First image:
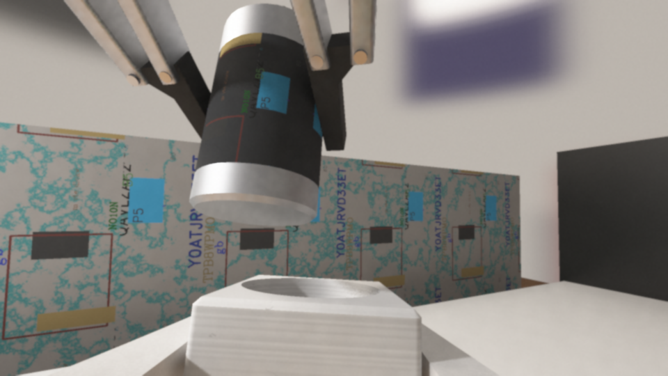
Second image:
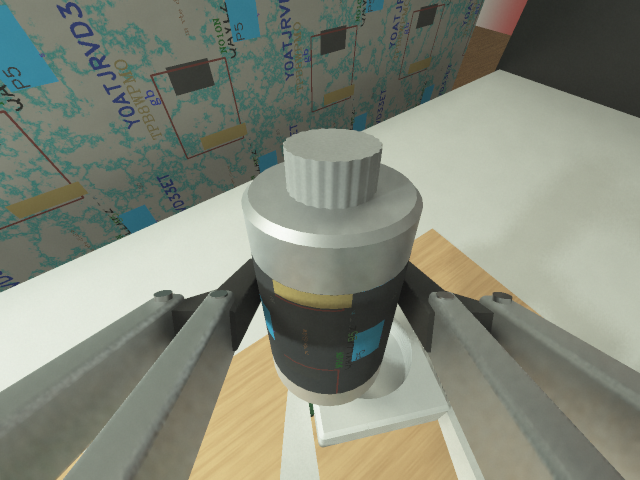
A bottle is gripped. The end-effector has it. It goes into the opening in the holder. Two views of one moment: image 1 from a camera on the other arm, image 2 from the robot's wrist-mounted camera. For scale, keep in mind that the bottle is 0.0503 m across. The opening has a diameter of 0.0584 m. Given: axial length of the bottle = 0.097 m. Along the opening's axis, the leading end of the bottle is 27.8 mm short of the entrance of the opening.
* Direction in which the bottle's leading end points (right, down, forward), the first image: [-0.05, 0.96, -0.29]
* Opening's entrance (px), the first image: [311, 285]
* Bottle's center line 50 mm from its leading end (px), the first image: [269, 108]
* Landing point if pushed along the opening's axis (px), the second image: [325, 372]
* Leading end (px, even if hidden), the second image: [327, 349]
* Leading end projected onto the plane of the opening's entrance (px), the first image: [248, 286]
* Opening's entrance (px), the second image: [361, 343]
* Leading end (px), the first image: [255, 215]
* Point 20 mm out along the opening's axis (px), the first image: [314, 238]
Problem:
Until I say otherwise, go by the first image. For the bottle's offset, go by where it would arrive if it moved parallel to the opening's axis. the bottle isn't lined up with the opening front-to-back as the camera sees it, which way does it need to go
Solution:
back, away from the camera
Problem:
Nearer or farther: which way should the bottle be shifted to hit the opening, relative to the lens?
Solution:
Farther
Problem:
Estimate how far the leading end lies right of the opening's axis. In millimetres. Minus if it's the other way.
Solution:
-26
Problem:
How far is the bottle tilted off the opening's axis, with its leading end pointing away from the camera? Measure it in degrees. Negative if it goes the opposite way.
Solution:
-6
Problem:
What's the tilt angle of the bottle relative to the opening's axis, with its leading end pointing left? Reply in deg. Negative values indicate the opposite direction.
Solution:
1
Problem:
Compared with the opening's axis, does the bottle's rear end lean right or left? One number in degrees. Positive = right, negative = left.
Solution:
1
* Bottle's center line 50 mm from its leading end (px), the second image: [329, 274]
